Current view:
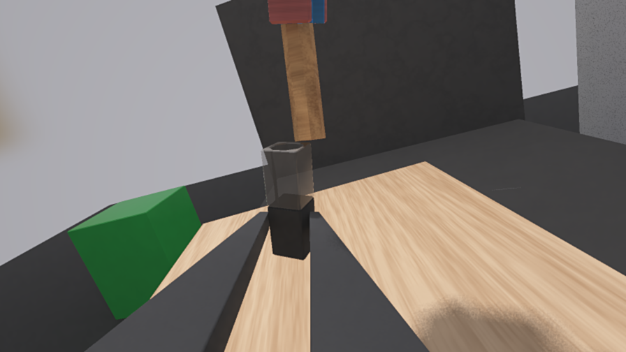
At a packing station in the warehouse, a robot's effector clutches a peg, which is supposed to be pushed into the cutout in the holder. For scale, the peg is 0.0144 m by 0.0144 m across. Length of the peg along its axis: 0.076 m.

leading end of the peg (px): (310, 139)
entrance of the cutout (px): (286, 146)
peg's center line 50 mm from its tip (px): (298, 37)
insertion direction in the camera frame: [0.06, 0.95, 0.31]
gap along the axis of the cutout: 1.9 mm
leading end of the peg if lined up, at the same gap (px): (286, 142)
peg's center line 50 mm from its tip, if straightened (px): (303, 30)
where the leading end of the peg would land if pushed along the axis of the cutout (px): (310, 143)
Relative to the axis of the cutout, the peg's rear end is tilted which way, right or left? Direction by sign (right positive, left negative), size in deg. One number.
-2.7
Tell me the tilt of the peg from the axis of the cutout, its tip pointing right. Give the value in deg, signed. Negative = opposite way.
2.7
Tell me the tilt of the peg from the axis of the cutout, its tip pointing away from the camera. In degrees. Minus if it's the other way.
-13.2
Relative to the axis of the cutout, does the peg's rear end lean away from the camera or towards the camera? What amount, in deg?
away, 13.2°
